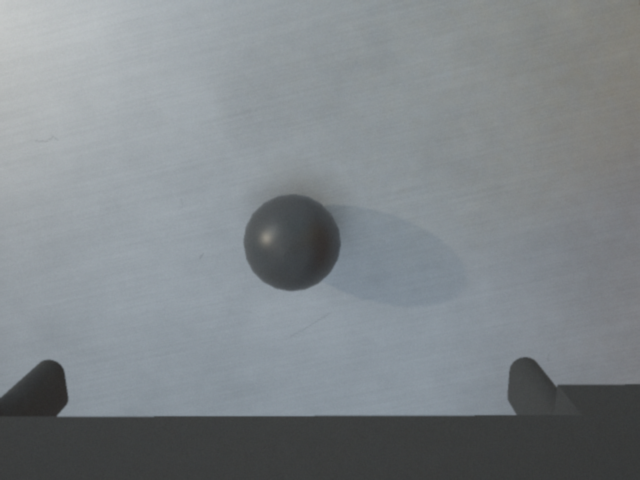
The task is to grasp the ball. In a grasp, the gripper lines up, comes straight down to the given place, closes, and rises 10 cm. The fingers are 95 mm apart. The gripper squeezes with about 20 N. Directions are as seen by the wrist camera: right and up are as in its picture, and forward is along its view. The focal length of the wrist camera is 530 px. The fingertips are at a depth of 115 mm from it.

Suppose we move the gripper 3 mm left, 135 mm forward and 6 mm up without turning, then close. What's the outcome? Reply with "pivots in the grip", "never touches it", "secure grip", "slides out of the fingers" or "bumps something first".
slides out of the fingers

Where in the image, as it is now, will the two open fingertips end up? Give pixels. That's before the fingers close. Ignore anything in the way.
[197, 293] and [398, 292]

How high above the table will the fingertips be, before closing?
31 mm
